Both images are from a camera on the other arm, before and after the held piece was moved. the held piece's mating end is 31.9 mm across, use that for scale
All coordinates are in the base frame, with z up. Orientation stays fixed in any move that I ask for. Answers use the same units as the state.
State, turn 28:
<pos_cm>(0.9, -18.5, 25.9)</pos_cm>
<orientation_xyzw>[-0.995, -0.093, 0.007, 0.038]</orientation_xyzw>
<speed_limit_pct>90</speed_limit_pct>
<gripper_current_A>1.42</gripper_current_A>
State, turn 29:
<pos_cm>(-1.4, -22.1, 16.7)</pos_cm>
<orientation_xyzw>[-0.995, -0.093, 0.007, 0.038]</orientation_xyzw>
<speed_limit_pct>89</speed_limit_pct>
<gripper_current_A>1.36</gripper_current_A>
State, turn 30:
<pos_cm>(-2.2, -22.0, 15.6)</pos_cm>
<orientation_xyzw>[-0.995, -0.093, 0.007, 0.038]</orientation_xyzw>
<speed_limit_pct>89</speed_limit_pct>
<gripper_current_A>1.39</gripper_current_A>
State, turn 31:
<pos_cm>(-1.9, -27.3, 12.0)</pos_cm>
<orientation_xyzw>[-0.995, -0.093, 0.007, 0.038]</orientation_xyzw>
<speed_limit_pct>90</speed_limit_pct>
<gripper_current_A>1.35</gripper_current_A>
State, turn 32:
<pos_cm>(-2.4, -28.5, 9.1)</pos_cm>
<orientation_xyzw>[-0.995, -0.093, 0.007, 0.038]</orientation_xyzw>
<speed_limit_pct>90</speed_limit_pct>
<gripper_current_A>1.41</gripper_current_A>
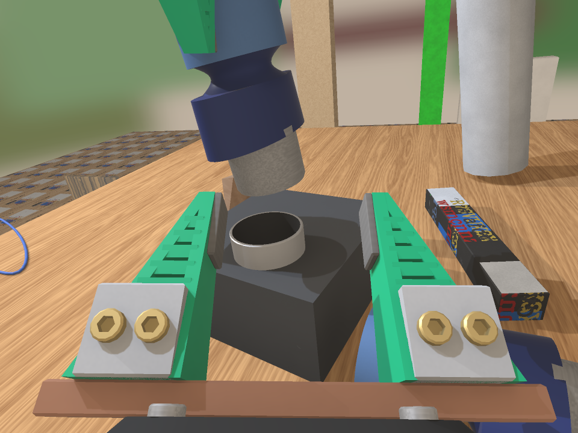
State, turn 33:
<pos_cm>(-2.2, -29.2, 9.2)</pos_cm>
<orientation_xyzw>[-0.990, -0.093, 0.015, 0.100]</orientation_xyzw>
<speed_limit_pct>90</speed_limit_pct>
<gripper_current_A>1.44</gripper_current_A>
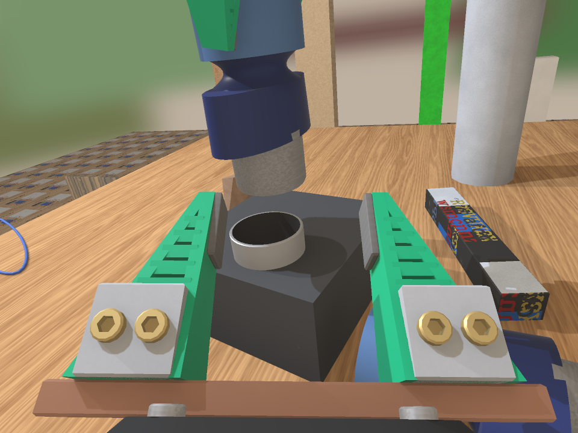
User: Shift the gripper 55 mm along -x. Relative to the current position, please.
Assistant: (-5.5, 0.0, 0.0)
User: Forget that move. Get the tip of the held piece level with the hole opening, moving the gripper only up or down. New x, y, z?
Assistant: (-2.2, -29.2, 6.8)
